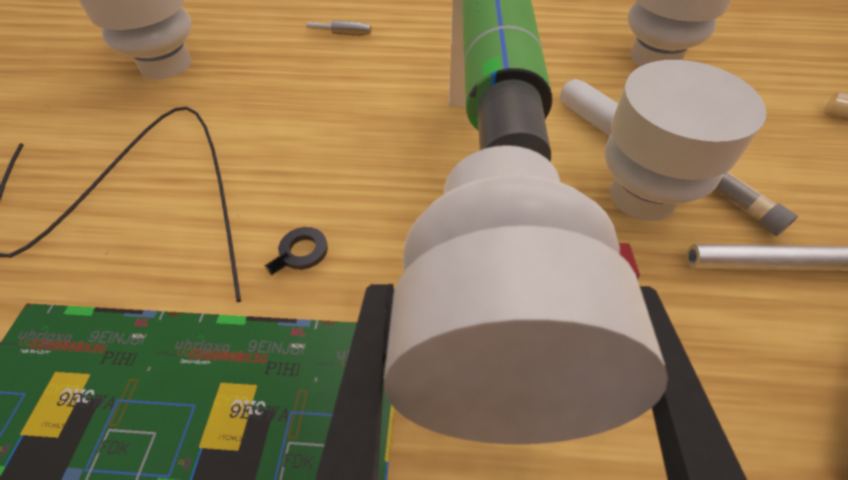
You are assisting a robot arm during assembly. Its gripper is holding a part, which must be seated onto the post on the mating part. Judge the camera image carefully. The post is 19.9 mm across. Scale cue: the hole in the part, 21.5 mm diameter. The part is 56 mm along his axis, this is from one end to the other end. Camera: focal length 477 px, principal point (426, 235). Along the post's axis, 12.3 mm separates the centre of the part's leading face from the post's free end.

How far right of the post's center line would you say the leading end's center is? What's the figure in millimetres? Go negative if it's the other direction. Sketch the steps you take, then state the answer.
Leading end at (501, 192), post at (515, 160)
Gap along the axis ≈ 12.3 mm
Pushed straight on, it lands at (498, 160)
Its miss has a component of 17.5 px left
Scale that way ≈ 3.6 px/mm
Offset = 17.5 / 3.6 = 4.9 mm
Answer: -4.9
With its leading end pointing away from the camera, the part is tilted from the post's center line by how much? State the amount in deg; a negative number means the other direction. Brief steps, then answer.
If it were straight, the part would be seen about 47° from end-on
It's seen about 42° from end-on
Its rear end leans 47 - 42 = 5° closer to the camera, so its leading end points farther from the camera
Answer: +5
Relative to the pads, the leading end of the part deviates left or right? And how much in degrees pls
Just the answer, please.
right, 2°
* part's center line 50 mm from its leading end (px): (517, 363)
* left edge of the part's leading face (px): (444, 199)
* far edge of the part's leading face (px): (506, 231)
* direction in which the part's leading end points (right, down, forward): [0.04, -0.73, 0.68]
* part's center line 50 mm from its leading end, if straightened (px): (518, 373)
